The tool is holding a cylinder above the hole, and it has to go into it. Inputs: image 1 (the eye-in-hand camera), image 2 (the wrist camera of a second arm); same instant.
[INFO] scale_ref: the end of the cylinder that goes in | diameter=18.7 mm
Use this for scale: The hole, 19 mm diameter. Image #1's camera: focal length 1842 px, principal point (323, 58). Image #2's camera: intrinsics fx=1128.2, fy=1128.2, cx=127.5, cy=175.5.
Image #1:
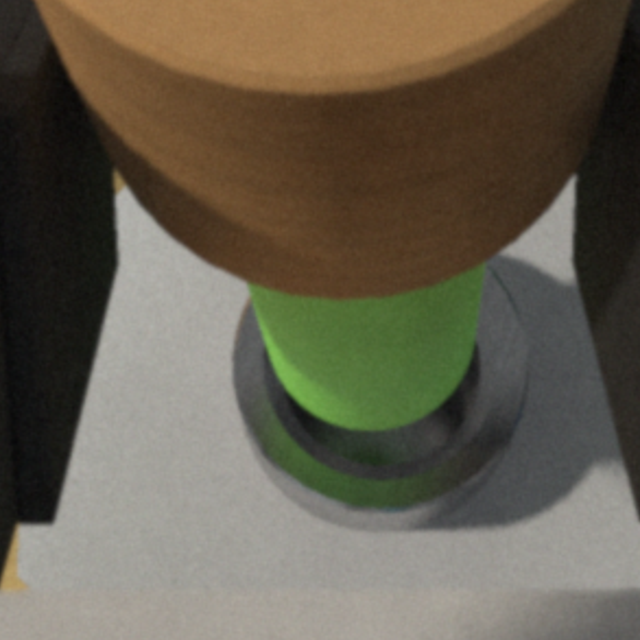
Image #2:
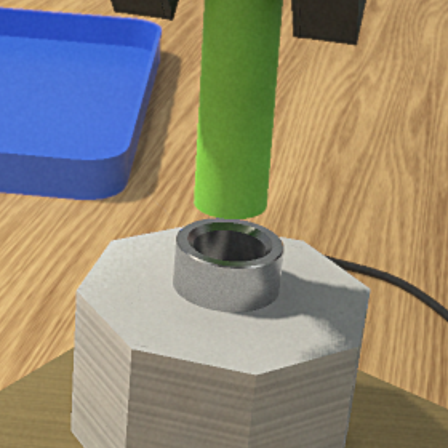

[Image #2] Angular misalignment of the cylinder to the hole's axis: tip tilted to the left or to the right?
Right
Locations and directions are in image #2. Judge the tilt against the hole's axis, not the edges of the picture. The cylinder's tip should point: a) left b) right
a
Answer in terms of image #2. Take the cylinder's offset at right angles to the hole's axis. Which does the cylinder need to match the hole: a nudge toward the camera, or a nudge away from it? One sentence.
It needs a nudge toward the camera.
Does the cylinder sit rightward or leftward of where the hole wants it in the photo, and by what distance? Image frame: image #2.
Leftward, 1 mm
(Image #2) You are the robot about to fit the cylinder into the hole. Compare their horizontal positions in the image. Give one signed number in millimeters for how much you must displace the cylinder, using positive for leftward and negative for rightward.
-1 mm
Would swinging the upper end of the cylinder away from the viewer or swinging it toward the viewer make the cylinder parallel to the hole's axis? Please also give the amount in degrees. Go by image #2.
0°
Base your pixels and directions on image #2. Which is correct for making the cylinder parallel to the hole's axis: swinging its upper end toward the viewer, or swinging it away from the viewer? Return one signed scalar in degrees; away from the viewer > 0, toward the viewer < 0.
0
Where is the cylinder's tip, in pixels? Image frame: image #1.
(370, 325)
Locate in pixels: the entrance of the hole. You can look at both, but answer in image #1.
(380, 360)
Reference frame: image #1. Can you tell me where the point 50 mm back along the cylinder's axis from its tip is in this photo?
(354, 140)
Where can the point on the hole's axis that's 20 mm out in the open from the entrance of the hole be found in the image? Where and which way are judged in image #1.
(384, 308)
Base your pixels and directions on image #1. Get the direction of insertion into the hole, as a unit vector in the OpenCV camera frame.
[0.01, 0.37, 0.93]
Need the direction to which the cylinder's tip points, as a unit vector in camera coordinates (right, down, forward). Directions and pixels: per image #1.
[0.04, 0.37, 0.93]
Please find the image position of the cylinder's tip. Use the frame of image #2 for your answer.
(230, 203)
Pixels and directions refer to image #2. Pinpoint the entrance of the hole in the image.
(230, 241)
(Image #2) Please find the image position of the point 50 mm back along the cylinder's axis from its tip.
(242, 13)
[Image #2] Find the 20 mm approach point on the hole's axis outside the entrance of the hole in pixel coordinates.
(237, 170)
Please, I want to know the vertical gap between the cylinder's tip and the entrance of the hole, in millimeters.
10 mm
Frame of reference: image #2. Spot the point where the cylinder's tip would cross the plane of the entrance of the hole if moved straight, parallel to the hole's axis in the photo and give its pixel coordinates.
(226, 238)
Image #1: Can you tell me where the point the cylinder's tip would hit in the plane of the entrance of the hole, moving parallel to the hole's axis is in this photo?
(369, 351)
